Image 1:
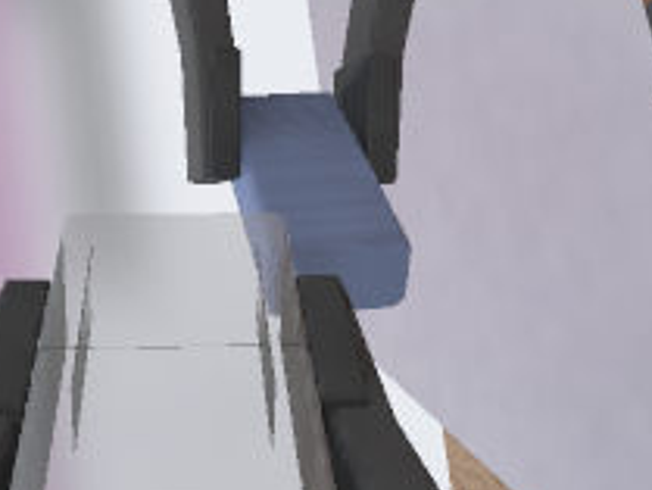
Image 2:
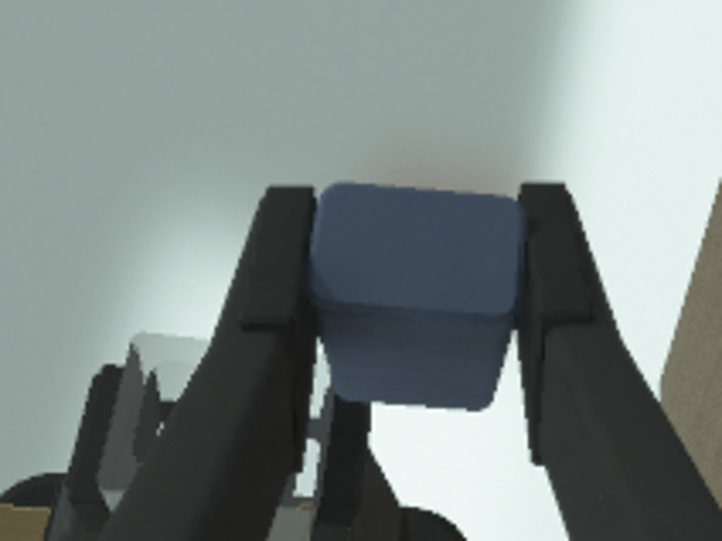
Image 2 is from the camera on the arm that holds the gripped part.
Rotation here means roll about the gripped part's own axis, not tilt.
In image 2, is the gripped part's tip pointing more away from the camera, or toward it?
Away
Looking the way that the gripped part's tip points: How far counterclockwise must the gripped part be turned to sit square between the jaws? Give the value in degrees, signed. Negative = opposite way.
6
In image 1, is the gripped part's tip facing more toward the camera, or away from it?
Toward
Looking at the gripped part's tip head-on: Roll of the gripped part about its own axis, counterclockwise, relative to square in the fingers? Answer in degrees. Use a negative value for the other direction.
6
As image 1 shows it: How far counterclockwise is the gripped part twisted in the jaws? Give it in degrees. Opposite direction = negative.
6
